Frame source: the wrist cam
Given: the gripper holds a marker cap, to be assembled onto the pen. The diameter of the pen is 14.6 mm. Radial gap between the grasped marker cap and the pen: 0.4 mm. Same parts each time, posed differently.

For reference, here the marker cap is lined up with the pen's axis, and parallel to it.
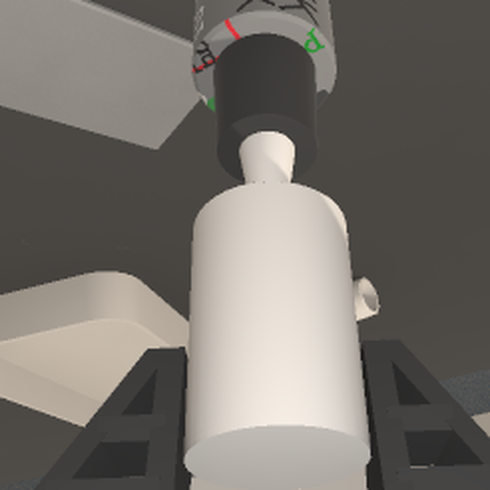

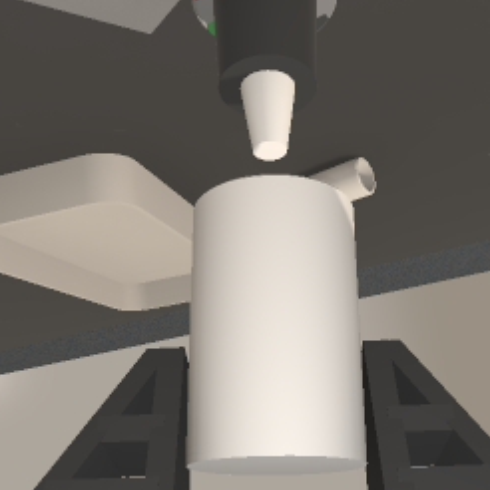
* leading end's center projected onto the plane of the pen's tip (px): (270, 127)
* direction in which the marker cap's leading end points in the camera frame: [-0.01, -0.94, 0.33]

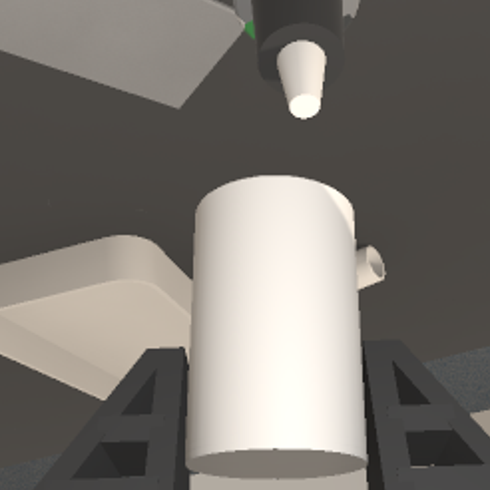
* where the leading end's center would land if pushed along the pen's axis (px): (269, 77)
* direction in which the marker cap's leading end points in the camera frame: [-0.01, -0.92, 0.38]

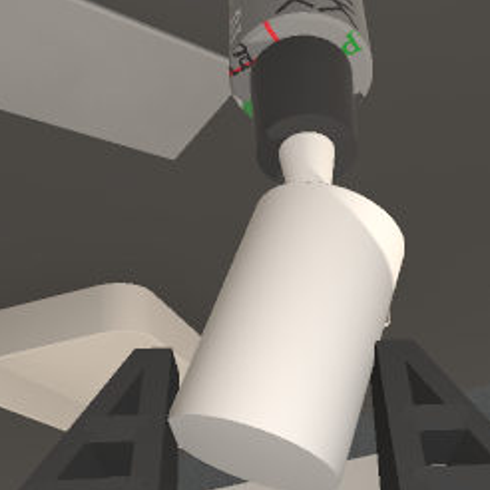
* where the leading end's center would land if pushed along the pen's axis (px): (326, 209)
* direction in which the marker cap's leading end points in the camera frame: [0.31, -0.82, 0.48]
